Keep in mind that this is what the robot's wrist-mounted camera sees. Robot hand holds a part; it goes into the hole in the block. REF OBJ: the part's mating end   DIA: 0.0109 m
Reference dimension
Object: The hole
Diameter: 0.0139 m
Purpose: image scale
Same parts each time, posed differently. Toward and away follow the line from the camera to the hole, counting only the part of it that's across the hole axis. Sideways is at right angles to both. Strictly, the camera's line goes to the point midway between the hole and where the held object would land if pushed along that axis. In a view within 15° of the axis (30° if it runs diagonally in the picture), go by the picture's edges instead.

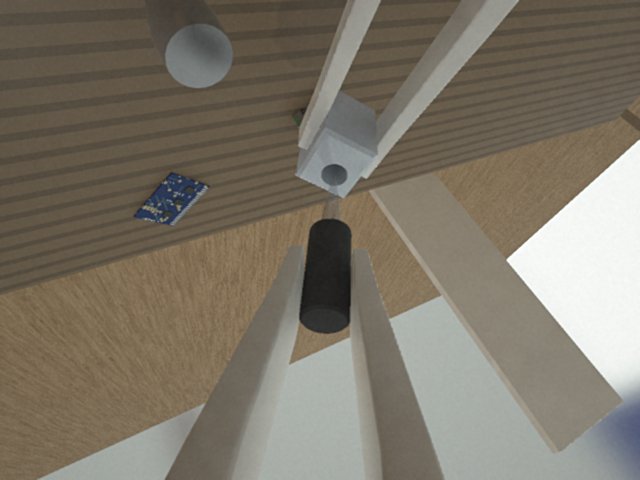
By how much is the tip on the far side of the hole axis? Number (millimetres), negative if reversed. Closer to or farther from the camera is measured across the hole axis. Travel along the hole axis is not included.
0.0

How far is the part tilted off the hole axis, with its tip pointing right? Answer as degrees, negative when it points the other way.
0.0

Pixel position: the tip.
(334, 177)

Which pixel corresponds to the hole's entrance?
(334, 175)

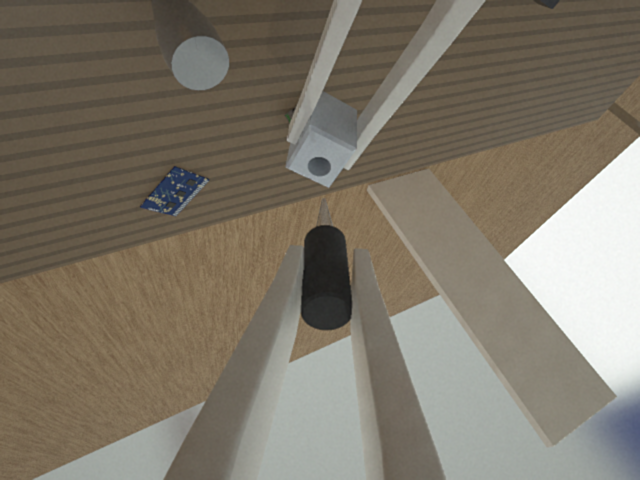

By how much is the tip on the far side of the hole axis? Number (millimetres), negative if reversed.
0.5

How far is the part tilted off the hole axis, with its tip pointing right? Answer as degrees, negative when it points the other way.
-3.0

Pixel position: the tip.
(323, 199)

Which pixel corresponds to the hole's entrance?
(319, 166)

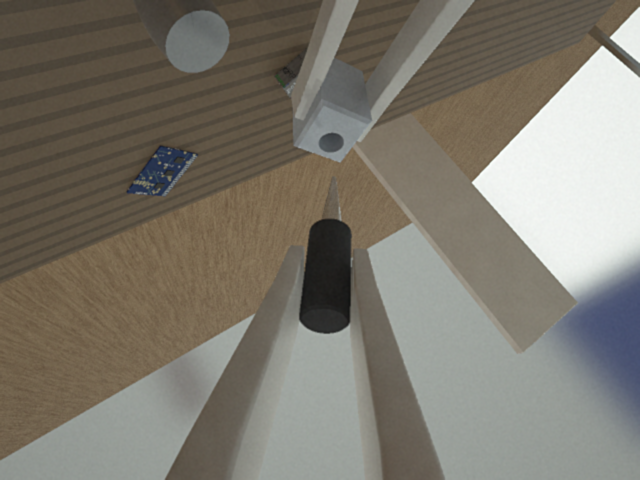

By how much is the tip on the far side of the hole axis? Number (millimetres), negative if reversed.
2.8

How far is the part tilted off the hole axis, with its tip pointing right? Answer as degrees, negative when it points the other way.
5.9

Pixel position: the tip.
(334, 177)

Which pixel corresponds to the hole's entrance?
(331, 142)

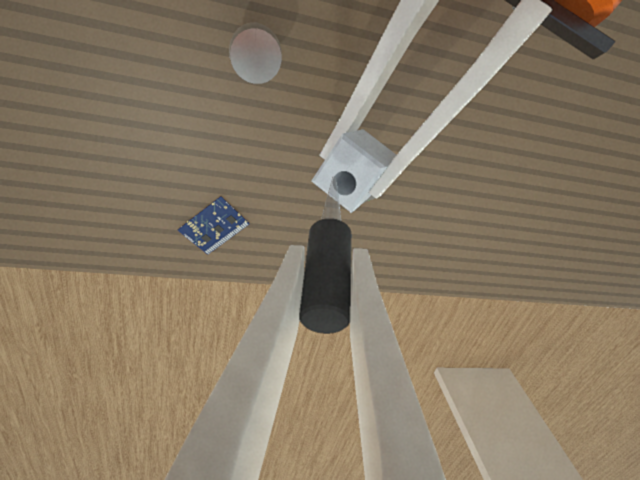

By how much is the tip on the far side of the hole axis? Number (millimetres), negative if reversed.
-3.1

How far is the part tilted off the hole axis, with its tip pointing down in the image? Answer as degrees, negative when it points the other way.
-31.3

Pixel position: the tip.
(334, 177)

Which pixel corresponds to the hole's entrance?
(344, 183)
